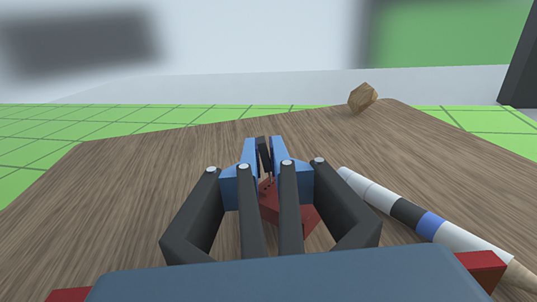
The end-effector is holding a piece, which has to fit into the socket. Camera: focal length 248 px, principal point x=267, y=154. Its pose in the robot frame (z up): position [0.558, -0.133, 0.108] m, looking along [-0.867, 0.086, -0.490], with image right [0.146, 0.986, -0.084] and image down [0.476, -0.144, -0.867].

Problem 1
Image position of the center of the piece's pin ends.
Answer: x=271, y=179
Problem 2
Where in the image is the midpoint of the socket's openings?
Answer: x=270, y=184
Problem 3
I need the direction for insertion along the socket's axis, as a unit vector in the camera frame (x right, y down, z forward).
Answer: [0.08, 0.87, 0.49]
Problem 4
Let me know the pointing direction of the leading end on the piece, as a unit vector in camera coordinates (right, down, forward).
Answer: [0.23, 0.91, 0.34]
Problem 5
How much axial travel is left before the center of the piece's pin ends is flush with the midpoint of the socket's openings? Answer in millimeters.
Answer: 3.4 mm
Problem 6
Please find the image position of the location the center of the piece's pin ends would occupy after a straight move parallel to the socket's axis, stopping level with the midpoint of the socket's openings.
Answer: x=271, y=183
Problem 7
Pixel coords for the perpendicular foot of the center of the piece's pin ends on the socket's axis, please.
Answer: x=269, y=179
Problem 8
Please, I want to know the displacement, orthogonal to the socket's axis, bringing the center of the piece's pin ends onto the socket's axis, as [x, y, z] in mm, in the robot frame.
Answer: [0.6, -0.8, 0.0]
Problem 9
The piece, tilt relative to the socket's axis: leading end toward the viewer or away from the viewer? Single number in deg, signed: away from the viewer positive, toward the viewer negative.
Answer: -10
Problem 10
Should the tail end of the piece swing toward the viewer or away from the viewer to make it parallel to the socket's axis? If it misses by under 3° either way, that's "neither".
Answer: toward
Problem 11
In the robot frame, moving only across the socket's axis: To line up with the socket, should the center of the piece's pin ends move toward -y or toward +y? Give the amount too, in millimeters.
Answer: 0.8 mm -y
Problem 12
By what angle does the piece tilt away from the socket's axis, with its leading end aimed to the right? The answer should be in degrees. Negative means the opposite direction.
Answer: +8
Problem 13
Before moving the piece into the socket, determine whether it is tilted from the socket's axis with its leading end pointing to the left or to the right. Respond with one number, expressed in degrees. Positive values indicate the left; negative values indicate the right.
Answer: -8
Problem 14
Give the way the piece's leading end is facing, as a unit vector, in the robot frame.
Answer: [0.18, 0.13, -0.98]
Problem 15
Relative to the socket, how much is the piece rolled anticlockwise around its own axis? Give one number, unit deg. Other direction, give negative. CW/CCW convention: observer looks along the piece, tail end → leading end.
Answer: +41
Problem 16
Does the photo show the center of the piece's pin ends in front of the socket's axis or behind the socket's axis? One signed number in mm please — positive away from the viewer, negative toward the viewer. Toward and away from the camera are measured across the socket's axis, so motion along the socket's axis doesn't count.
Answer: +0.6
